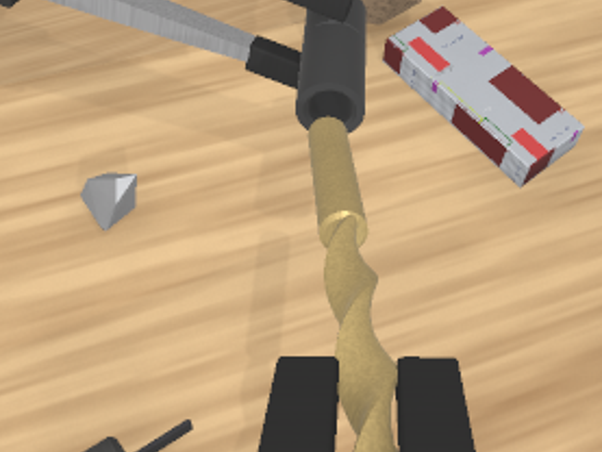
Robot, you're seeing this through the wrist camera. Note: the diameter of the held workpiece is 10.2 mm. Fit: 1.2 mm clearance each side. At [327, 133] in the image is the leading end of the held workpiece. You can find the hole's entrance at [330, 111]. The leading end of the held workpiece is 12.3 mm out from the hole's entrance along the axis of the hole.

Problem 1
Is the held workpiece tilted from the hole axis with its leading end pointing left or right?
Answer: left

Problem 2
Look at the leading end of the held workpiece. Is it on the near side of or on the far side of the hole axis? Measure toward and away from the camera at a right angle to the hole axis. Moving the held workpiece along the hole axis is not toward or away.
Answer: near side

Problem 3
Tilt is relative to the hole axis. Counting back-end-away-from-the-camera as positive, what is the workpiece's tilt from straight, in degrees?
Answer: -16.5 degrees

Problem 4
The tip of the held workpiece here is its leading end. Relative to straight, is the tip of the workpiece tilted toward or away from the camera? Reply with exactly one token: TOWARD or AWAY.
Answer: AWAY
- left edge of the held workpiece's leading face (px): [311, 132]
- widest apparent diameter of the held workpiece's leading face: 31 px
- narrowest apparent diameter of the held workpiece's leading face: 28 px
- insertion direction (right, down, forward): [0.00, -0.70, 0.71]
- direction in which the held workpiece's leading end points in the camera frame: [-0.12, -0.48, 0.87]
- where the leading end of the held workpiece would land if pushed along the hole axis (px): [329, 103]
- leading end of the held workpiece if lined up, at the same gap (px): [328, 140]
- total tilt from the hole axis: 17.4 degrees
